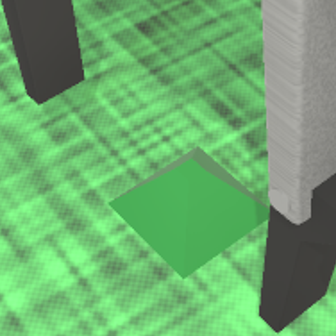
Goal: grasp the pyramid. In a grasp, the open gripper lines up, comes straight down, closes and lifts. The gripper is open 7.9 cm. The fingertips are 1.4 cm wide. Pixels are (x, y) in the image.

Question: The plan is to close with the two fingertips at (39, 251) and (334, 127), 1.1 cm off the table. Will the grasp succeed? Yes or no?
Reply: No
